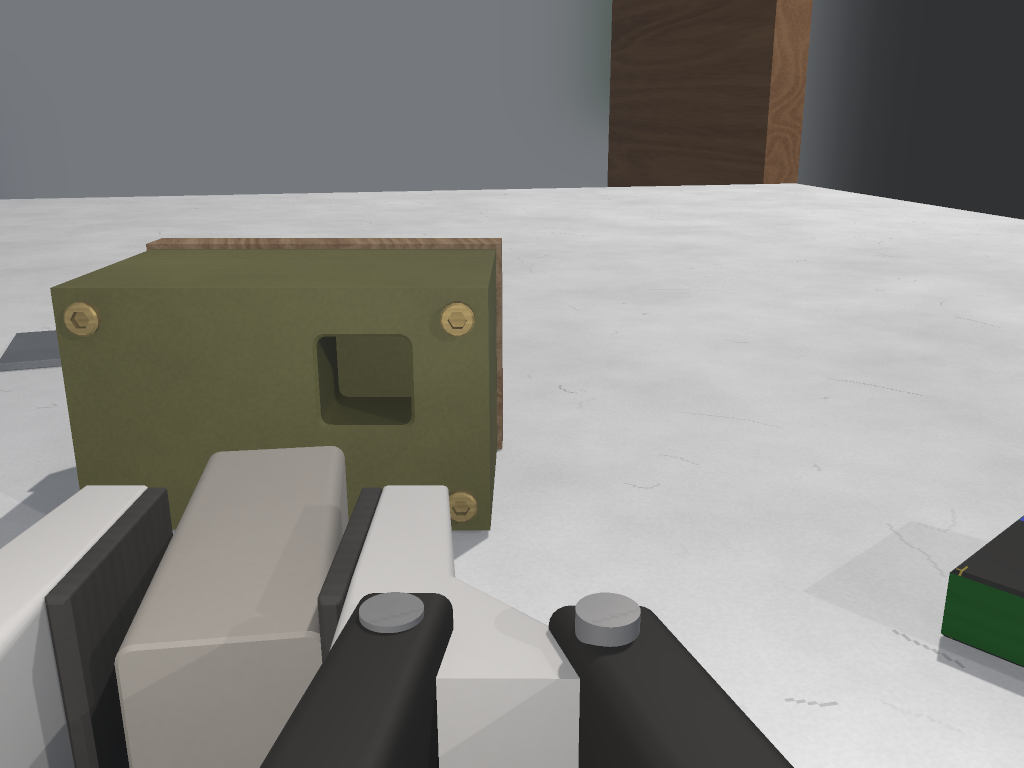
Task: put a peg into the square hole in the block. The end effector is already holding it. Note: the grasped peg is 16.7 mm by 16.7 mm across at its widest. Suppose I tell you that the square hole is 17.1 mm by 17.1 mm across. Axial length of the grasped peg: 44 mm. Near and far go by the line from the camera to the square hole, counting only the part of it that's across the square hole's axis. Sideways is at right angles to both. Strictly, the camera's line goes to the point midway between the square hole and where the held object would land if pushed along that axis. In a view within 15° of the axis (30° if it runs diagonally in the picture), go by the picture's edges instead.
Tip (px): (281, 509)
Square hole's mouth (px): (364, 382)
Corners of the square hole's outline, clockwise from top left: (315, 337), (408, 337), (411, 426), (320, 425)
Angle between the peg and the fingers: 9°
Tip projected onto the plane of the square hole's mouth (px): (356, 384)

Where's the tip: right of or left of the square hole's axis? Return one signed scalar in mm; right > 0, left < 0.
-1.0

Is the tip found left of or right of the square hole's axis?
Left

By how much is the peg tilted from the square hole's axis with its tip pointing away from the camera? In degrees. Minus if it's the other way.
+5

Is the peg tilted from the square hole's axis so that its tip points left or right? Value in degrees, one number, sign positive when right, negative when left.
-7

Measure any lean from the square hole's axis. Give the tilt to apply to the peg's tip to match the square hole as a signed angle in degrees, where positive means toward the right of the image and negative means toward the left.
+7°

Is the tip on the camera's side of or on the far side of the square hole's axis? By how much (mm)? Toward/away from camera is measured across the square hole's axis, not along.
1.1 mm to the far side

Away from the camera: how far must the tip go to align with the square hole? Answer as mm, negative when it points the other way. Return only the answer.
-1.1
